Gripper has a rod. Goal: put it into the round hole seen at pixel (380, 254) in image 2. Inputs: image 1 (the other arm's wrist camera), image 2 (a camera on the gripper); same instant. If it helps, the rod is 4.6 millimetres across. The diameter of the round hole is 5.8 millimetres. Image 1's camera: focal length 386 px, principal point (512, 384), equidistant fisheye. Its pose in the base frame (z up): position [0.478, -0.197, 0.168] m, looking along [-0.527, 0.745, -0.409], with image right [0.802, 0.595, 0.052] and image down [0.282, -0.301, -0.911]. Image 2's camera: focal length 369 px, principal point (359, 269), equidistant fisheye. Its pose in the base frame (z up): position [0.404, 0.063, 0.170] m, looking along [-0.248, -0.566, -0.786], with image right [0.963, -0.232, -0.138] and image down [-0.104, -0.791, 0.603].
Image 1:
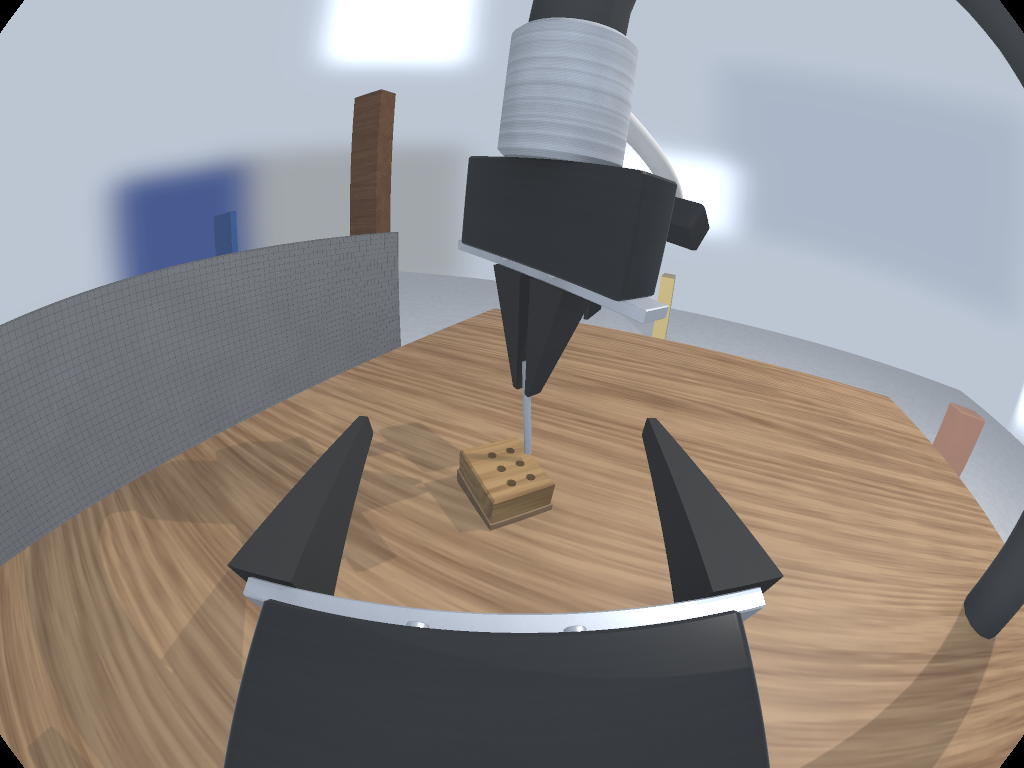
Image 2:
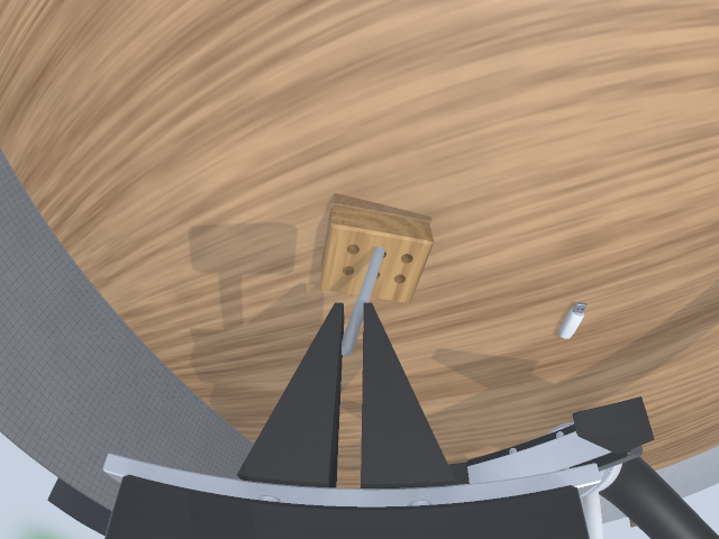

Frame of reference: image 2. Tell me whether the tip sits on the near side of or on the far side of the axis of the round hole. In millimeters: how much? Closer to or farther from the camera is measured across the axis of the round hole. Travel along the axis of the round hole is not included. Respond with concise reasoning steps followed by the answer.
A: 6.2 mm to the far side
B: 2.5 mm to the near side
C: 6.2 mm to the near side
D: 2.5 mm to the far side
Image 2: tip at (379, 250), round hole at (380, 254)
Image 1: tip at (527, 452), round hole at (520, 463)
Let g be the gap along the axis, d the offset away from image 2's camera, and s the offset to the right in image 2
s ≈ -0.2 mm
In image 2 it looks -1.6 mm out along the axis: 0.6 g + 0.8 d = -1.6
In image 1 it looks 7.5 mm out along the axis: 0.75 g - 0.51 d - 0.42 s = 7.5
Solving: g = 5.6 mm, d = -6.2 mm
Answer: C
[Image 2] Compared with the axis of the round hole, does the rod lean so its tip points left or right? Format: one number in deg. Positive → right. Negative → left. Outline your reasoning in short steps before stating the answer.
Tip at (379, 250)
50 mm back along its center line: (352, 332)
If it were straight, that would be at (383, 334)
The difference has a component of 31.0 px left
At about 2.83 px/mm, that's 31.0 / 2.83 = 11.0 mm
Its tail end leans asin(11.0 / 50) = 13° that way, so its tip points right
Answer: 13
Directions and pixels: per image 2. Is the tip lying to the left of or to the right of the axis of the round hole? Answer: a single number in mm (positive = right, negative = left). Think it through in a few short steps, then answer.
Tip at (379, 250), round hole at (380, 254)
Gap along the axis ≈ 5.7 mm
Pushed straight in, it lands at (379, 243)
Its miss has a component of 0.5 px left
Scale that way ≈ 2.12 px/mm
Offset = 0.5 / 2.12 = 0.2 mm
Answer: -0.2
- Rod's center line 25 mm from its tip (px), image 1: (527, 416)
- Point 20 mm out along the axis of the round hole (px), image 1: (524, 438)
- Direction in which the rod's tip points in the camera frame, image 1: [0.03, 0.93, 0.36]
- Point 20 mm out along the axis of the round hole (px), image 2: (381, 281)
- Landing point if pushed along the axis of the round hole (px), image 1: (526, 459)
